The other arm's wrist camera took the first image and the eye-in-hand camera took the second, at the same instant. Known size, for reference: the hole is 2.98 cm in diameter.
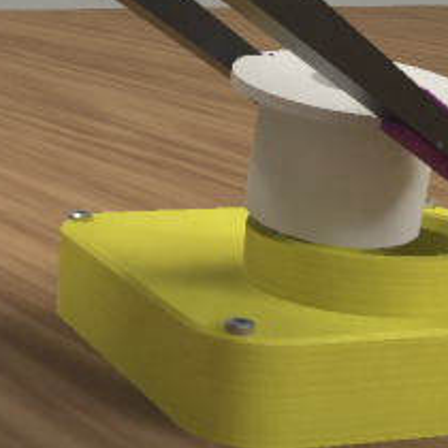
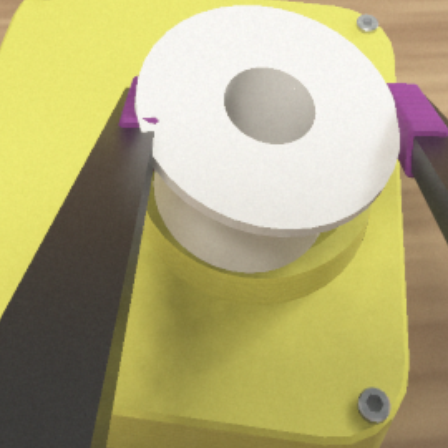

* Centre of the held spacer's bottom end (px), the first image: [330, 215]
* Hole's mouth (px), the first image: [370, 229]
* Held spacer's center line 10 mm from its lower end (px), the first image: [341, 155]
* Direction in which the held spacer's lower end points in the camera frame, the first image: [-0.10, 0.94, 0.33]
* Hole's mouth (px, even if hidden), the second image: [256, 162]
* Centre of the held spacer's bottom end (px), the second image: [241, 187]
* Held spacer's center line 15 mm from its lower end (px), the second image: [260, 132]
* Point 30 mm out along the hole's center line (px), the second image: [268, 41]
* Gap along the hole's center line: 2.1 mm
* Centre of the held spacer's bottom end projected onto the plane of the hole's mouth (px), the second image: [240, 194]
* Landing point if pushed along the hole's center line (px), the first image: [329, 227]
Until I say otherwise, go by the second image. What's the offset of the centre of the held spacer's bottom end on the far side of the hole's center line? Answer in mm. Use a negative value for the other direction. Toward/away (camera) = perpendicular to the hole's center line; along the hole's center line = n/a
-6.2
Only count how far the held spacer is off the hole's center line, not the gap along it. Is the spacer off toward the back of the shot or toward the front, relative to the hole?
Toward the front
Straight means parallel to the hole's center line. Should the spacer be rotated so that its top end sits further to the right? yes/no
no
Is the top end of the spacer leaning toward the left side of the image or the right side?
Right side
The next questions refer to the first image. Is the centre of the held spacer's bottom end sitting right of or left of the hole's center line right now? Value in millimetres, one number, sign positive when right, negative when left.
-6.3
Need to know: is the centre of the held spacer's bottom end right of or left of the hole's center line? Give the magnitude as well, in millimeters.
6.3 mm left
